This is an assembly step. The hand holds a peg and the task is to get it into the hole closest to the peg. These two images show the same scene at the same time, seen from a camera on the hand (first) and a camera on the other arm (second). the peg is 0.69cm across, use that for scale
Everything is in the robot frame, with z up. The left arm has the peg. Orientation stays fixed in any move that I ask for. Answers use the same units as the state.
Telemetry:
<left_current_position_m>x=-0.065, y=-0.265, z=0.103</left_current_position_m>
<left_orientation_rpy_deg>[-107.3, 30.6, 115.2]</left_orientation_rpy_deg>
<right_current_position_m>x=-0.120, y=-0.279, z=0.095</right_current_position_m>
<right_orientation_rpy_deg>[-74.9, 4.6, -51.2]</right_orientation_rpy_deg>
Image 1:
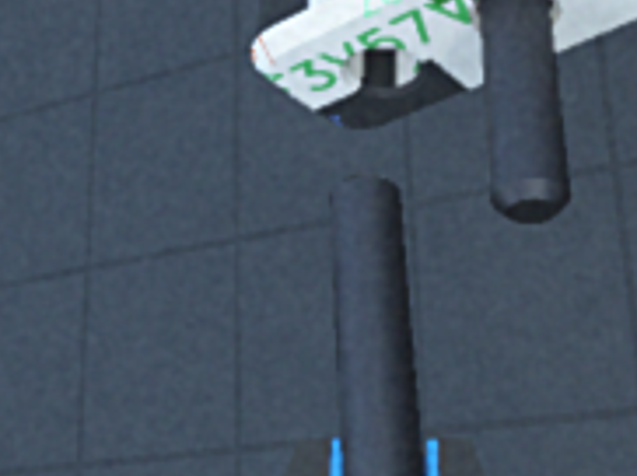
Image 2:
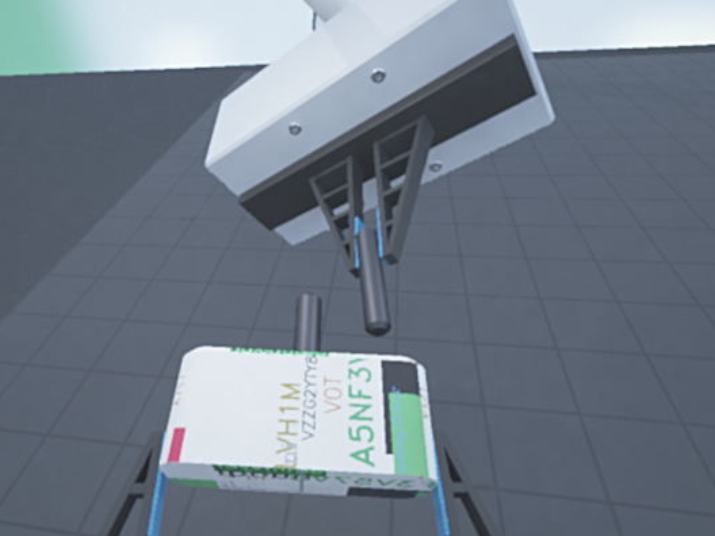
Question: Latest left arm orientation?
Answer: [-107.3, 30.6, 115.2]

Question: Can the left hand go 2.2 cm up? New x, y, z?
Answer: x=-0.065, y=-0.265, z=0.125
